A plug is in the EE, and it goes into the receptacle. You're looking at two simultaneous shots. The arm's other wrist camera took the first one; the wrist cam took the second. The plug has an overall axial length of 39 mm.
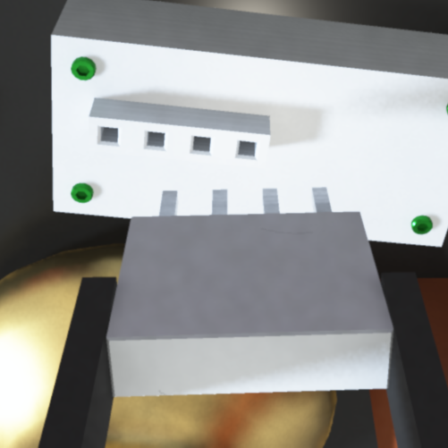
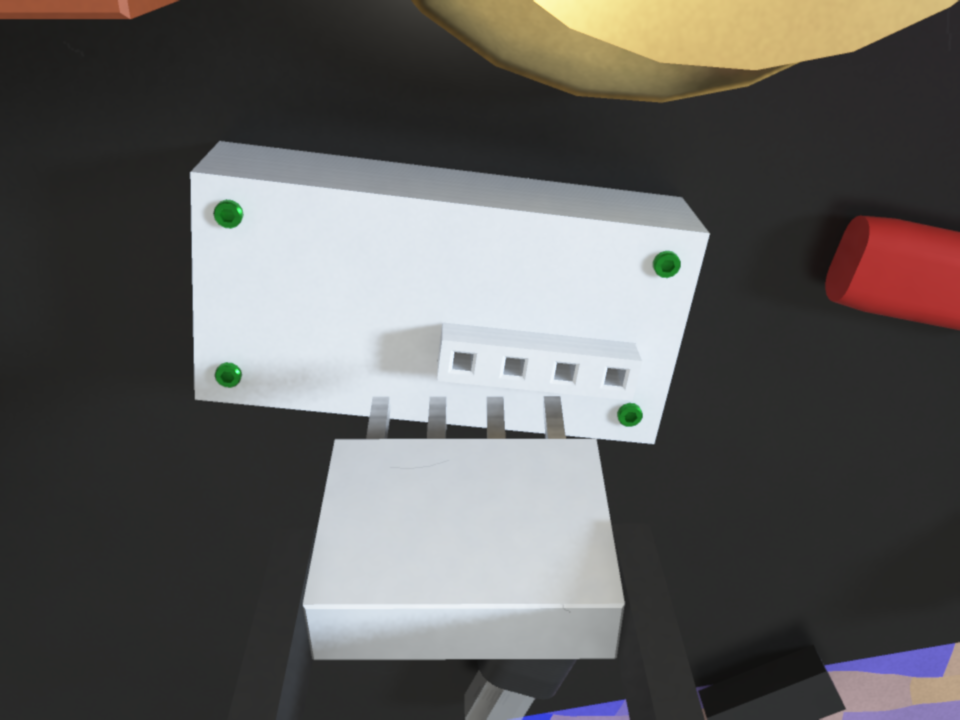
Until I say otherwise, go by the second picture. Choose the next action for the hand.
Tilt the plug's back end 2 deg to the right and 8 deg toward the viewer, pivoting on its leading end. Twist it 8 deg clockwise, as seen from its back end. Move the plug 11.2 mm to the right and 3.0 mm away from the viewer. Then guide it straight in.
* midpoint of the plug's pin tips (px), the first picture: (244, 195)
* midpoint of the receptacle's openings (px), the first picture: (178, 143)
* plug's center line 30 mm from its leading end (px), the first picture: (249, 314)
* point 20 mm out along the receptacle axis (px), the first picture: (169, 217)
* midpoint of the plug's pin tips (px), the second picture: (466, 403)
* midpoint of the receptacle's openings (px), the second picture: (539, 371)
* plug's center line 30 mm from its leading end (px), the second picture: (464, 566)
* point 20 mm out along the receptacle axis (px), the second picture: (552, 441)
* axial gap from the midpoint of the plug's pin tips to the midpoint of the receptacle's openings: 12.5 mm
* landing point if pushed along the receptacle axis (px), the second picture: (465, 361)
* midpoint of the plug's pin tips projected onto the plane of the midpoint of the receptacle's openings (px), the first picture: (245, 151)
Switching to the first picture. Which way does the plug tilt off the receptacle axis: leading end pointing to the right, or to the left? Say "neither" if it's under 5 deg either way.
neither
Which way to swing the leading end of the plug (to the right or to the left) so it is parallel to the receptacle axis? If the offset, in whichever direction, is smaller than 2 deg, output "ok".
ok
